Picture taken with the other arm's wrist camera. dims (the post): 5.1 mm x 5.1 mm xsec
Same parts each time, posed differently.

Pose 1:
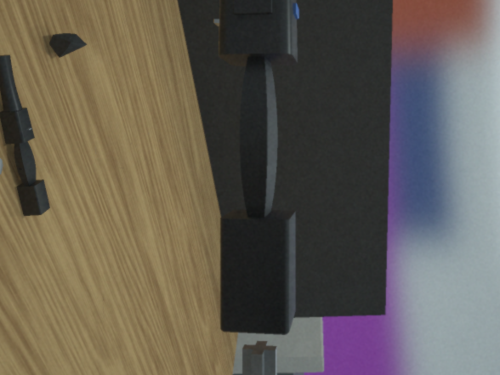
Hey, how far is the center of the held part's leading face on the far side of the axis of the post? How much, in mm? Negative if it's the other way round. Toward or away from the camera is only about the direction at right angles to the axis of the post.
0.0
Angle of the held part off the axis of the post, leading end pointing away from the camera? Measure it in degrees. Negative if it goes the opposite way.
0
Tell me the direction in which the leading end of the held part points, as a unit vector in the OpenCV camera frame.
[0.00, 1.00, 0.02]

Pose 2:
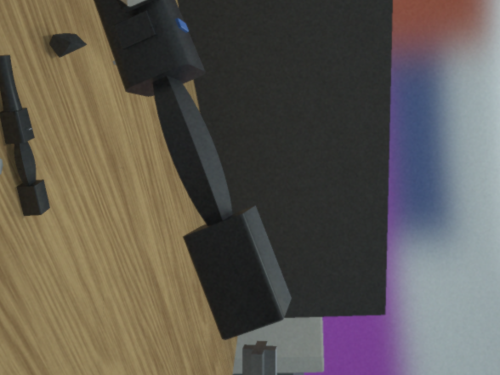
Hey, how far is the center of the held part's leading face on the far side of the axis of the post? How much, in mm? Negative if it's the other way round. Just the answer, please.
1.4
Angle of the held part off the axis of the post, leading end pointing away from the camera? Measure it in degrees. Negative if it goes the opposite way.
-4
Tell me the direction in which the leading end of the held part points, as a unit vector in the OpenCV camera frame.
[0.36, 0.93, -0.03]

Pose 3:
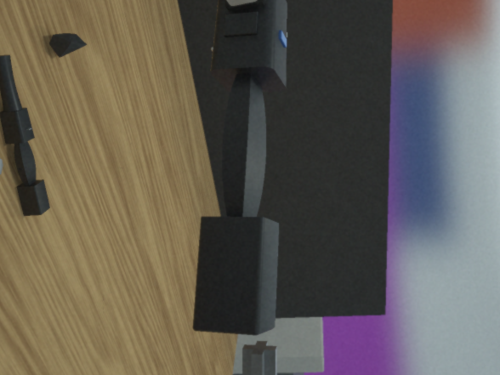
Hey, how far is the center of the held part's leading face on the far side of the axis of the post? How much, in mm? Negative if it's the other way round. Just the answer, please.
-0.8
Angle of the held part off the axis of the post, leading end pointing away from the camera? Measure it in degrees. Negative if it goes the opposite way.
-14
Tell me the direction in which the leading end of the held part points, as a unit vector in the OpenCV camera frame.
[-0.04, 0.97, -0.23]

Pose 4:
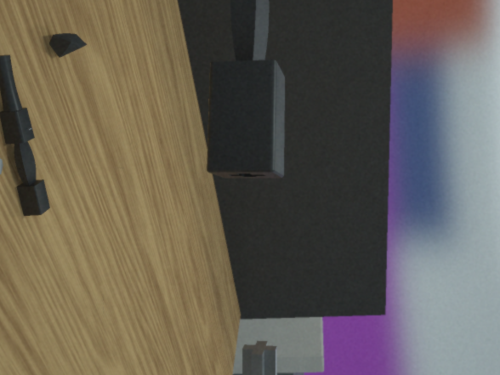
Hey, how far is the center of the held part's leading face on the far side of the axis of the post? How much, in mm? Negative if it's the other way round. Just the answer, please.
0.5
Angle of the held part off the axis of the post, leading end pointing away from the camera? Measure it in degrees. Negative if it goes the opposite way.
-9
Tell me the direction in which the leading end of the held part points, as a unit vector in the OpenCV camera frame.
[-0.01, 0.99, -0.14]

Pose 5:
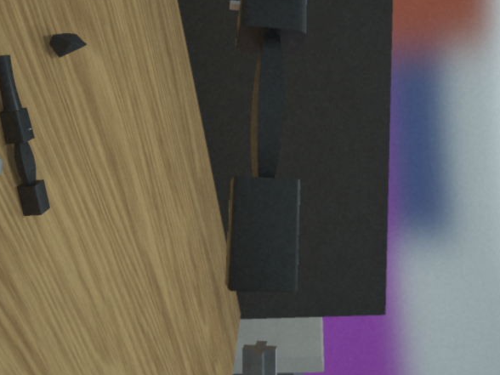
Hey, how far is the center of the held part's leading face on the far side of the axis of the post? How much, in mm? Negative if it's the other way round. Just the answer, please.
0.0
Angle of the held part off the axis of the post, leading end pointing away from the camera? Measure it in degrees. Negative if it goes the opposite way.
-11
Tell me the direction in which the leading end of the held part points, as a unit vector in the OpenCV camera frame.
[-0.03, 0.98, -0.17]

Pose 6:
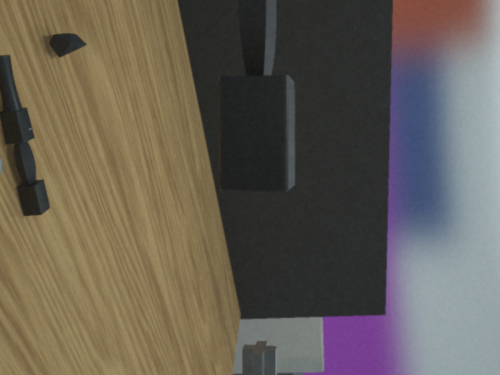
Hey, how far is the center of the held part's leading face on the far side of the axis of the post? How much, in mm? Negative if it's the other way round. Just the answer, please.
0.0
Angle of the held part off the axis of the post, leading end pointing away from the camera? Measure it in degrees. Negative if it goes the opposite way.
0
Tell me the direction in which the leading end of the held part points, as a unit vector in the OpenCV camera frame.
[0.00, 1.00, 0.02]

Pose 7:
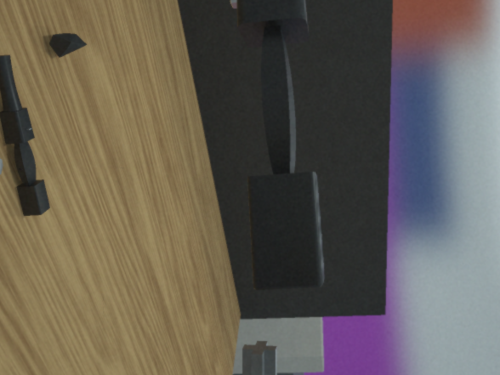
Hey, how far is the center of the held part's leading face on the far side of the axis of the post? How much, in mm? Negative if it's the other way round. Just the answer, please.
-0.1
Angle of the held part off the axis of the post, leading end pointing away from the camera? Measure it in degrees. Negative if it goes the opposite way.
-9
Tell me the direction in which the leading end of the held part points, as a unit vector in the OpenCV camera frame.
[0.06, 0.99, -0.13]

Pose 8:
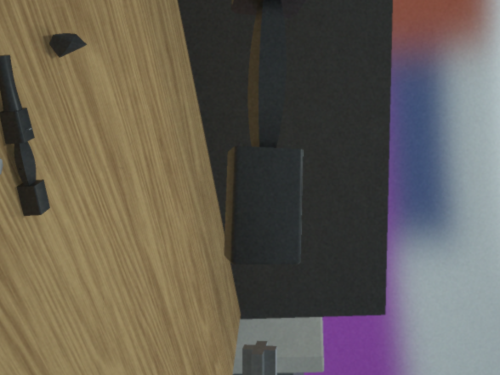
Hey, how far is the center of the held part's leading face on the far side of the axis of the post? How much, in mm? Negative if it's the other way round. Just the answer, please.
-1.5
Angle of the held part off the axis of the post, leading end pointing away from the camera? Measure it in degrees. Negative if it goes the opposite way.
-7
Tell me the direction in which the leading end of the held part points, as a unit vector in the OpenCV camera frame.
[-0.03, 0.99, -0.10]
